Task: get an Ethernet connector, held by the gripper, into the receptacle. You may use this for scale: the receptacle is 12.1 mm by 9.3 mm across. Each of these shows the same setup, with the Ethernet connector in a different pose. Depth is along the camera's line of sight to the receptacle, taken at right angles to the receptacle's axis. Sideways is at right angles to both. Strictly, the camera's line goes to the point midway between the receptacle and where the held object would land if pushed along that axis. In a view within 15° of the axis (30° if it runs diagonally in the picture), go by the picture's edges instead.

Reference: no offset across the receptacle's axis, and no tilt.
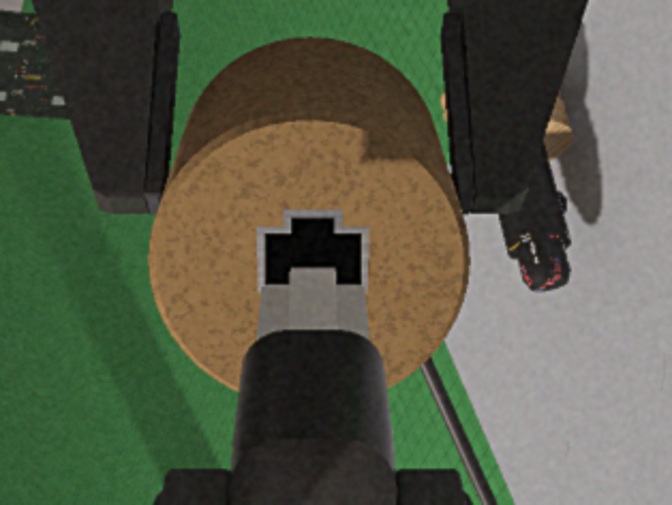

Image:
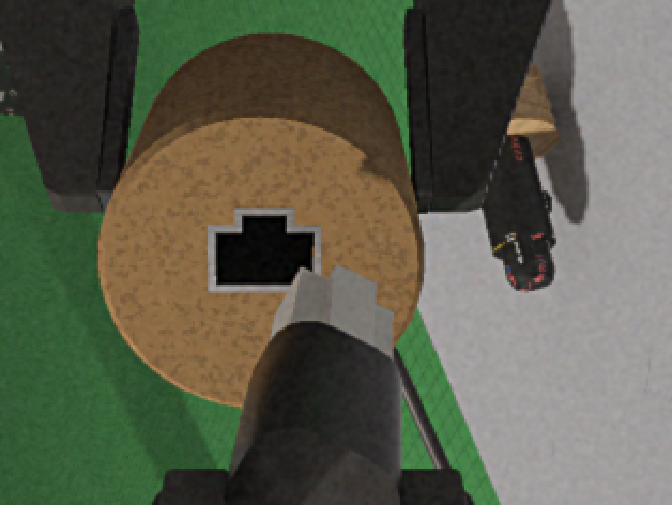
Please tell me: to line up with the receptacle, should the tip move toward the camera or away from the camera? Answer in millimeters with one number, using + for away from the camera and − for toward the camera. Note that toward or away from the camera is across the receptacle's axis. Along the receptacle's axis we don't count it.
-1
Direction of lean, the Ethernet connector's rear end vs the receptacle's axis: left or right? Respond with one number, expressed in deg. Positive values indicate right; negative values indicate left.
-4
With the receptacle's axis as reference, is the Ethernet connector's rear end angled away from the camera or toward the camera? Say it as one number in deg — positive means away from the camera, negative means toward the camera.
0
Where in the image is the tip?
(334, 312)
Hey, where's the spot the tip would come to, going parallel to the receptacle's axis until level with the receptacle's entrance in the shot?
(332, 267)
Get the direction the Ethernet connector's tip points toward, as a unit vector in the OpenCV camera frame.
[0.08, -0.23, 0.97]

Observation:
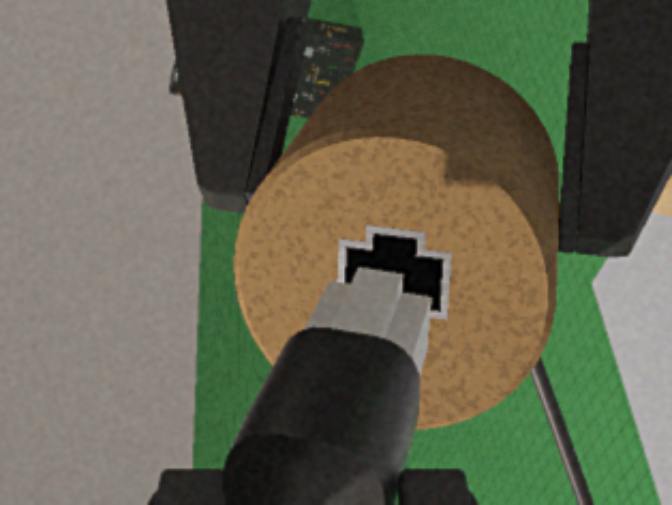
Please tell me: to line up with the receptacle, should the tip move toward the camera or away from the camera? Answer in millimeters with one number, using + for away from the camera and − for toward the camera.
+2
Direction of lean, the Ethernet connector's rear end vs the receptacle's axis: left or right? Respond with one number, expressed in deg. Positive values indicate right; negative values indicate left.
-1
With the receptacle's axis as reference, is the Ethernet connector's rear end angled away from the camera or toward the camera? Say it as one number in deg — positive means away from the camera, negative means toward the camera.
+1
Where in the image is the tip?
(378, 314)
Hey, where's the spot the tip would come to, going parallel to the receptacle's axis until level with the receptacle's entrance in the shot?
(395, 267)
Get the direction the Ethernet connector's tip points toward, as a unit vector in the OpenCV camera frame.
[0.25, -0.22, 0.94]

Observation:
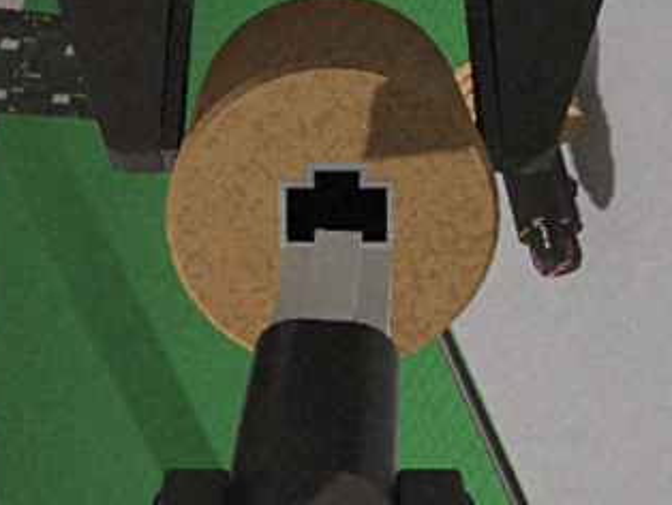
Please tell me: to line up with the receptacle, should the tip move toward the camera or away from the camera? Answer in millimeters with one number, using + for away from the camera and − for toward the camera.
-2
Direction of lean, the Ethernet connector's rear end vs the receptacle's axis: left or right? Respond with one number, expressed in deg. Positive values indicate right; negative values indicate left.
-6
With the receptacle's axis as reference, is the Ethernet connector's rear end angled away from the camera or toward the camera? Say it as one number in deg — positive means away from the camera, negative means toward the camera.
+12
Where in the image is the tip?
(339, 270)
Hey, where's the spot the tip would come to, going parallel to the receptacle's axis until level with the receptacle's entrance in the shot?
(337, 229)
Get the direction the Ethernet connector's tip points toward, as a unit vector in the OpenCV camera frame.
[0.10, -0.43, 0.90]

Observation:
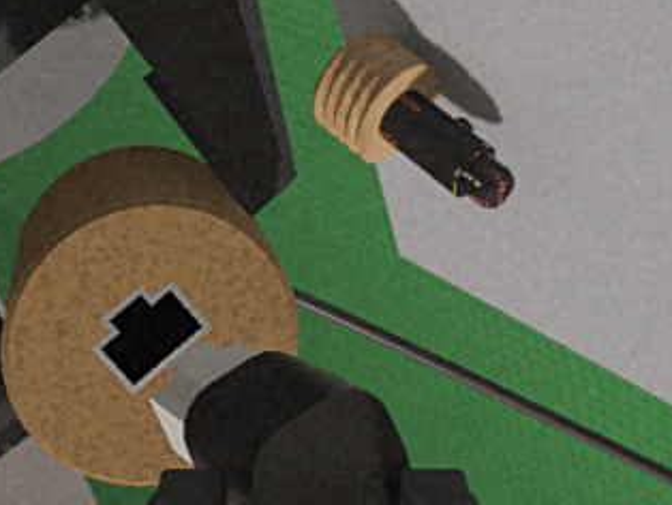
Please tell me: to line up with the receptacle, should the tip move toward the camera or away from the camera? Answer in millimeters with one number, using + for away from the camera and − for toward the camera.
+2
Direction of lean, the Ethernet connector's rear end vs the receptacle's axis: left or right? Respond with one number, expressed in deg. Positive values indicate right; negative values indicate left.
+15
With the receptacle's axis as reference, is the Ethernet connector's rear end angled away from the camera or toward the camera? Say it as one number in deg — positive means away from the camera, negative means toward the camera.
-7
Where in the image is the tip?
(205, 394)
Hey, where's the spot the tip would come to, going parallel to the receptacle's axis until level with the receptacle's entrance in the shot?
(183, 311)
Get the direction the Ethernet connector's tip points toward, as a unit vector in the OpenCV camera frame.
[-0.42, 0.10, 0.90]

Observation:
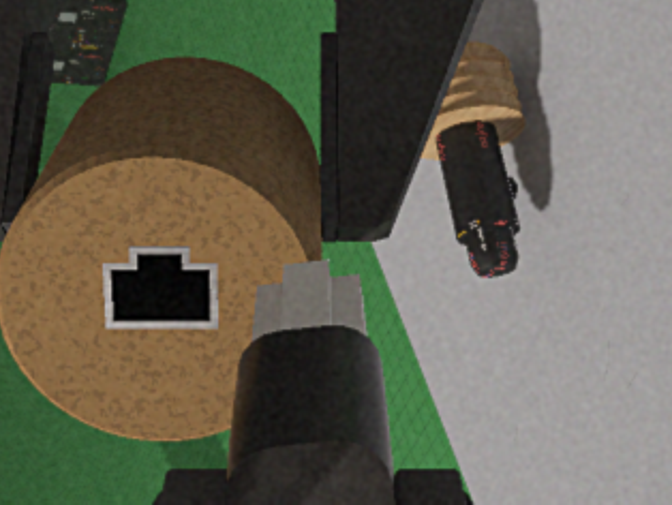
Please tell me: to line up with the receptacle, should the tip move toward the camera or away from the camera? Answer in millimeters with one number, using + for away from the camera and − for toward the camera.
+7
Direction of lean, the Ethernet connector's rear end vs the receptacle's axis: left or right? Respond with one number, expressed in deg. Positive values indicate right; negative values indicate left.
0
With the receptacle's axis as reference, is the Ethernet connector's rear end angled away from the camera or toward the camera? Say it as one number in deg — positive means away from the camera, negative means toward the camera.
0
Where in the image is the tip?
(311, 305)
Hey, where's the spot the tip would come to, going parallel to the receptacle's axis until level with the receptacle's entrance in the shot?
(311, 262)
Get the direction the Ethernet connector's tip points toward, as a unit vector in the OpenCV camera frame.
[0.00, -0.26, 0.97]

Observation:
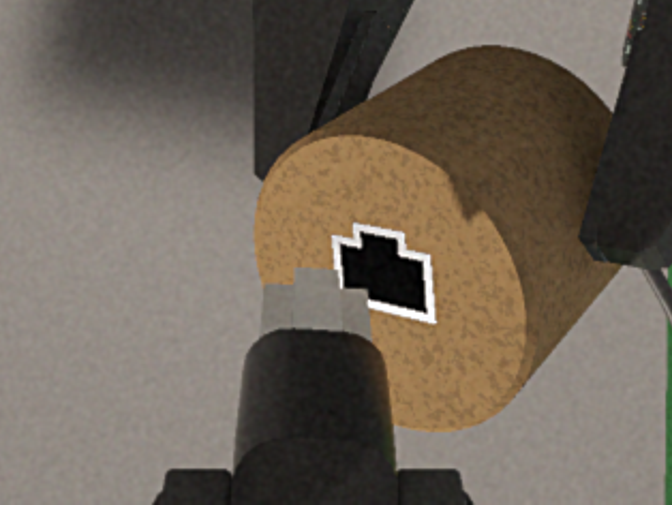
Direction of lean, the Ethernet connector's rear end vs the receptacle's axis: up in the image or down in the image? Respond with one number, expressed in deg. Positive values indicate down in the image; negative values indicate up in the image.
+22
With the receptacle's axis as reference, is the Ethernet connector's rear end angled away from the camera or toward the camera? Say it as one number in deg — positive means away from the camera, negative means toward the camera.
-27
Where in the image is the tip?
(313, 312)
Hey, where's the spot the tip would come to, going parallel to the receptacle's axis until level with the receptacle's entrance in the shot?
(373, 263)
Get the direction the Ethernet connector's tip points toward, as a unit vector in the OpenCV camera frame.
[0.00, -0.23, 0.97]
